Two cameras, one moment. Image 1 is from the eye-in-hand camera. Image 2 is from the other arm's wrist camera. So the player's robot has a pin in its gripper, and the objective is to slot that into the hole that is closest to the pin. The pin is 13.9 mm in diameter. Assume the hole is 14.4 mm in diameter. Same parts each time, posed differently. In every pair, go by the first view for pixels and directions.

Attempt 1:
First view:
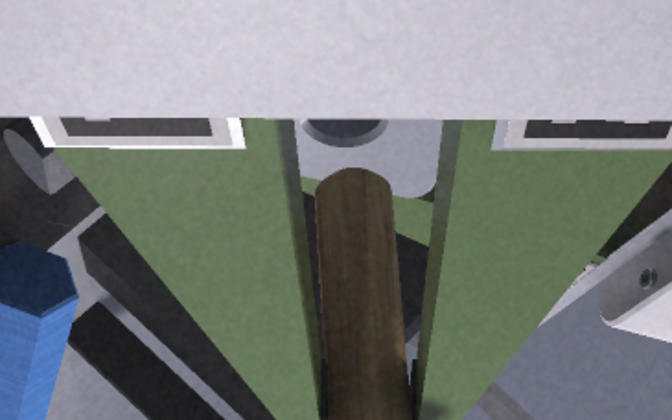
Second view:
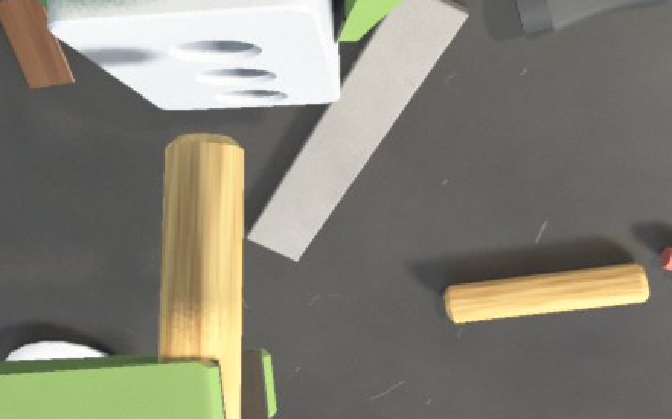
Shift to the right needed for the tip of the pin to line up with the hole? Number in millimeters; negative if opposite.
-2
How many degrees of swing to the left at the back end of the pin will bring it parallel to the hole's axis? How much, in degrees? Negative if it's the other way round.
+4
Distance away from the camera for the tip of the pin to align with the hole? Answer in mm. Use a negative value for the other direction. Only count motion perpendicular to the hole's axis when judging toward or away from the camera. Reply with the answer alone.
+1
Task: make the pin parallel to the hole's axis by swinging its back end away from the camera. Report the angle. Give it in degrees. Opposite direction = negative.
0
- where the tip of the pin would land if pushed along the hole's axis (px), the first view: (352, 112)

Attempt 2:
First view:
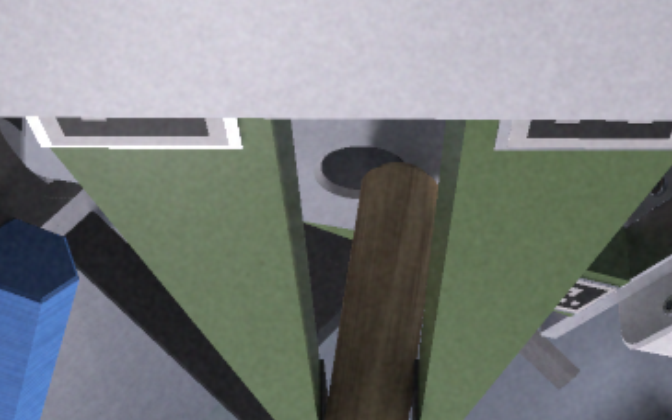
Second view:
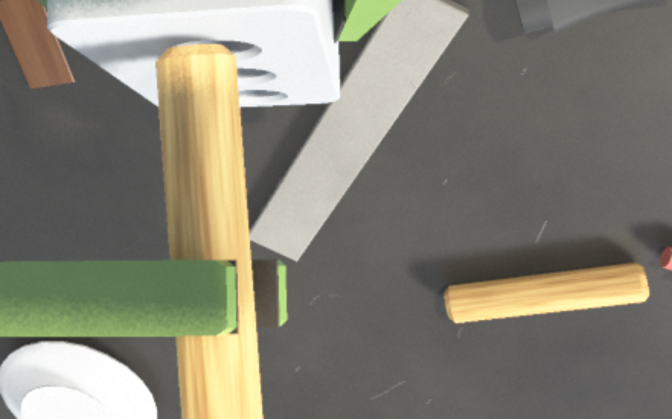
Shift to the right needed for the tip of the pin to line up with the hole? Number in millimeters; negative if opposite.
-7
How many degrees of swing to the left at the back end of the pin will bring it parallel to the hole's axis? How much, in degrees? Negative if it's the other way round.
-8
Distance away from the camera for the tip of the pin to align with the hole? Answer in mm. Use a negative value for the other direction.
0
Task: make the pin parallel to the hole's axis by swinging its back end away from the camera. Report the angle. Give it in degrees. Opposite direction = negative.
+1
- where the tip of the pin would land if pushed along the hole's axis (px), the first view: (402, 174)

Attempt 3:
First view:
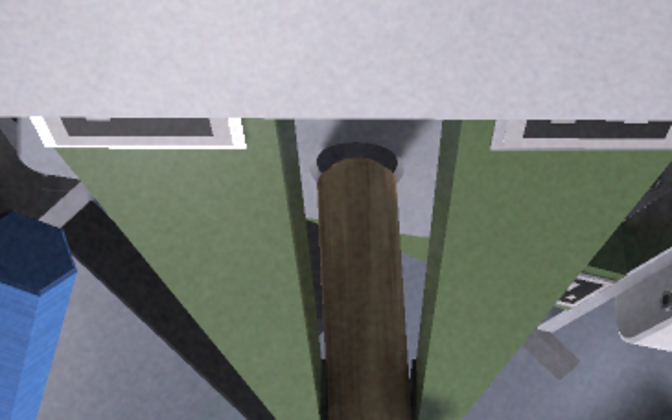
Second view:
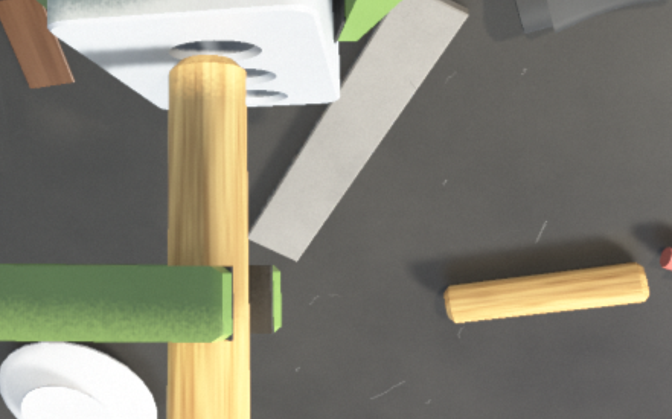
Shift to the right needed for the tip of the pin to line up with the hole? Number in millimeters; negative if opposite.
0
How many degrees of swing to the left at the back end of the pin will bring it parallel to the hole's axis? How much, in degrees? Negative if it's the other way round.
+3
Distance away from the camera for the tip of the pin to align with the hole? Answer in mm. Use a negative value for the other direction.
+2
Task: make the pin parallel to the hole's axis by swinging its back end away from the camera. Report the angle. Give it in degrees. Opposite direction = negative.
-1
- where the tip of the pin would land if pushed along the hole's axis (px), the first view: (356, 164)

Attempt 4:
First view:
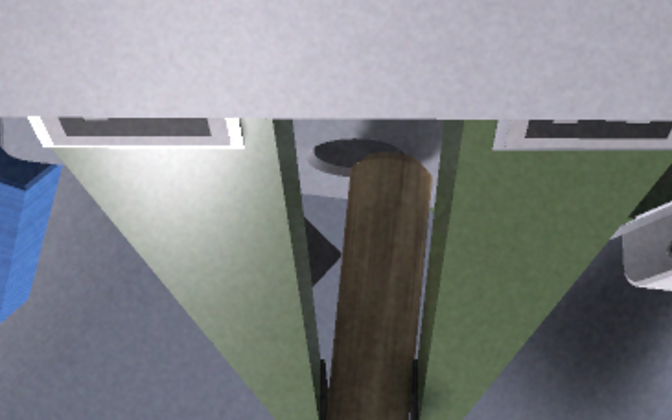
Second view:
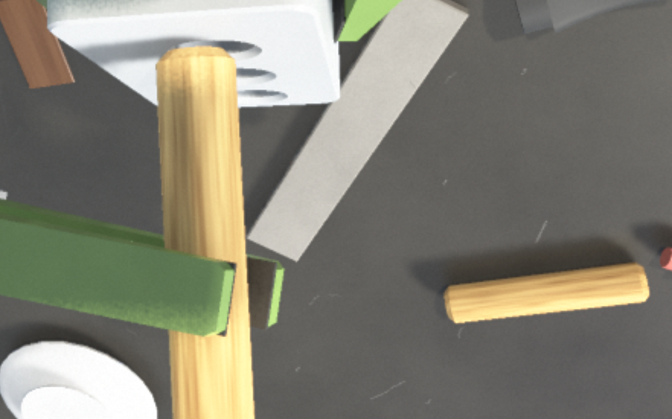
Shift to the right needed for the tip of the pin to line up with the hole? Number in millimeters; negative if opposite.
-6
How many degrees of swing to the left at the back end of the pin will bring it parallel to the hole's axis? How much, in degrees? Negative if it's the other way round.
-6
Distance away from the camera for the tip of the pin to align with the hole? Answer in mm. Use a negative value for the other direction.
+1
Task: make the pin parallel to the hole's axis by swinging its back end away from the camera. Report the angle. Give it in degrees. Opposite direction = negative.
+1
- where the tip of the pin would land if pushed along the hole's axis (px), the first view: (392, 157)
